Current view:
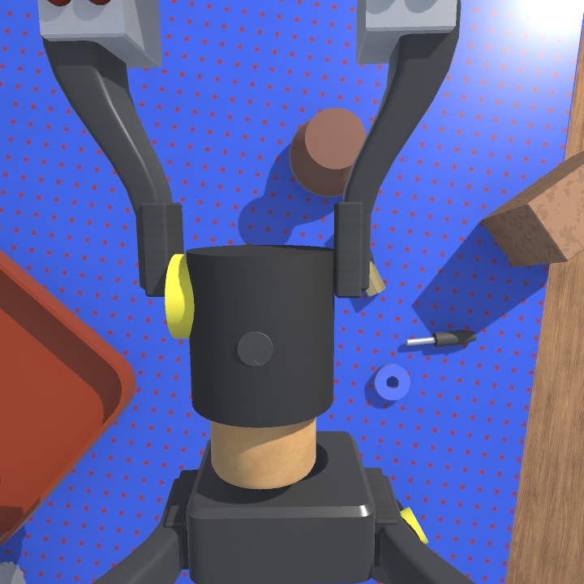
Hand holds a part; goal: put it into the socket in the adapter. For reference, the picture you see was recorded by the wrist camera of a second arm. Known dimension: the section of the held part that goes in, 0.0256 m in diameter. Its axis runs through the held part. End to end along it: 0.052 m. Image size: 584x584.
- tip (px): (264, 461)
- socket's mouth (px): (281, 457)
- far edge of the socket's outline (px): (280, 435)
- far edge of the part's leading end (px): (264, 439)
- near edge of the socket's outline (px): (282, 483)
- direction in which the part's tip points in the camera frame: [0.00, 0.99, 0.16]
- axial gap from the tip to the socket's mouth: 5.6 mm
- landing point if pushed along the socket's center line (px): (264, 482)
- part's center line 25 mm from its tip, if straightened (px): (262, 364)
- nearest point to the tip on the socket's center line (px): (281, 438)

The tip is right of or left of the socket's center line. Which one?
left

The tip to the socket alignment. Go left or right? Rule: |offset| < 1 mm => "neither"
right

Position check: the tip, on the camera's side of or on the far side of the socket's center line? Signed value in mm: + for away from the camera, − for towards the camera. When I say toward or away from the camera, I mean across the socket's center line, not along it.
-12.2

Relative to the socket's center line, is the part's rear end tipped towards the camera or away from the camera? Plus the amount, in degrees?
0.7 deg away

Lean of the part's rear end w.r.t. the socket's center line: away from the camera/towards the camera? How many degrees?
0.7 deg away
